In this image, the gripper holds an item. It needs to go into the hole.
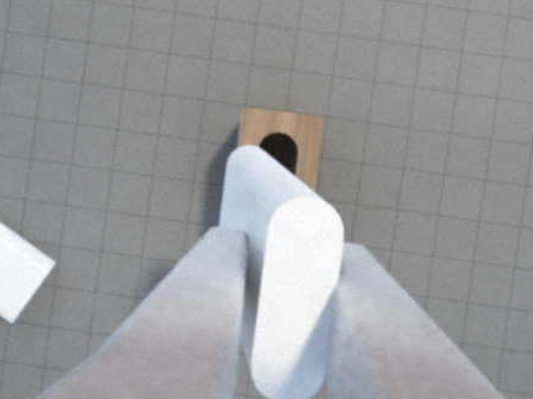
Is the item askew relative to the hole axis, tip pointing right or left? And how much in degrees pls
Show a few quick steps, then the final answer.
Tip at (243, 206)
50 mm back along its center line: (266, 246)
If it were straight, that would be at (239, 228)
The difference has a component of 26.4 px right
At about 8.17 px/mm, that's 26.4 / 8.17 = 3.2 mm
Its rear end leans asin(3.2 / 50) = 4° that way, so its tip points left
Answer: 4° left

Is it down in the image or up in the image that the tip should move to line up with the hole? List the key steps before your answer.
Tip at (243, 206), hole at (274, 181)
Gap along the axis ≈ 76.9 mm
Pushed straight in, it lands at (247, 187)
Its miss has a component of 6.4 px down in the image
Scale that way ≈ 4.67 px/mm
Offset = 6.4 / 4.67 = 1.4 mm
Answer: Up

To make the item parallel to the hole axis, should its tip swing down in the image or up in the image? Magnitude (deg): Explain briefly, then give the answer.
Tip at (243, 206)
50 mm back along its center line: (266, 246)
If it were straight, that would be at (239, 228)
The difference has a component of 18.2 px down in the image
At about 8.15 px/mm, that's 18.2 / 8.15 = 2.2 mm
Its rear end leans asin(2.2 / 50) = 3° that way, so its tip points up in the image
Answer: 3° down
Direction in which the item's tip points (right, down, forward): [-0.04, -0.07, 1.00]
